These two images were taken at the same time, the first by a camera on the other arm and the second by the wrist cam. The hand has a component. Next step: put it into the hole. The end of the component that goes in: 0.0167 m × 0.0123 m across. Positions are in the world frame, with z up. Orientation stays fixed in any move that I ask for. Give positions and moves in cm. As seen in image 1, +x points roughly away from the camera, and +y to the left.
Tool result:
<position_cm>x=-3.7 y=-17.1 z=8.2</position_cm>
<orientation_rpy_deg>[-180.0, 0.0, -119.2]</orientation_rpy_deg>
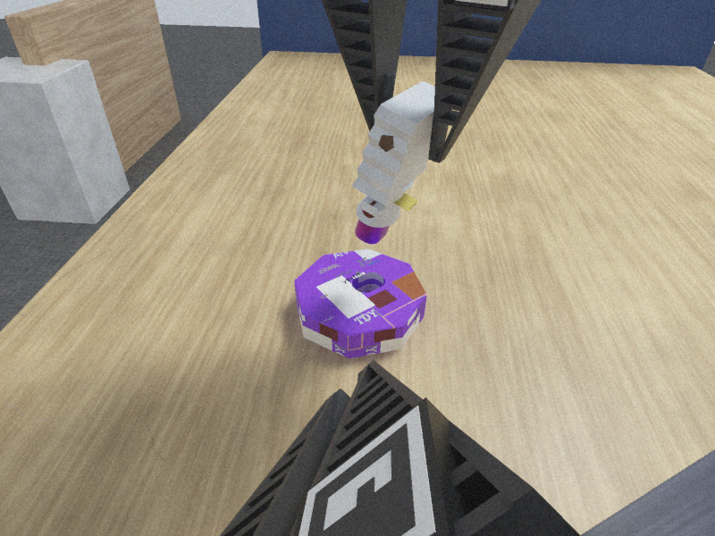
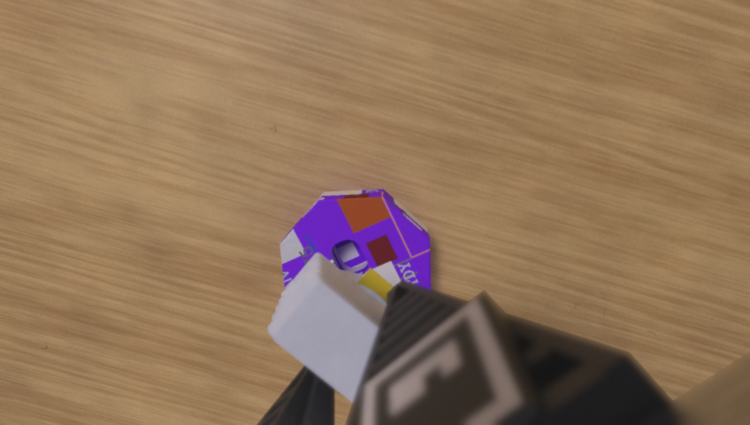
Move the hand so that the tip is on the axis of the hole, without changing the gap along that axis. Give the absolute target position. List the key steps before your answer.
Now at x=-3.7 y=-17.1 z=8.2
Move by x=0.3 y=0.0 z=0.0
x: -3.7 + 0.3 = -3.4
y: -17.1 + 0.0 = -17.1
z: 8.2 + 0.0 = 8.2
So: x=-3.4 y=-17.1 z=8.2
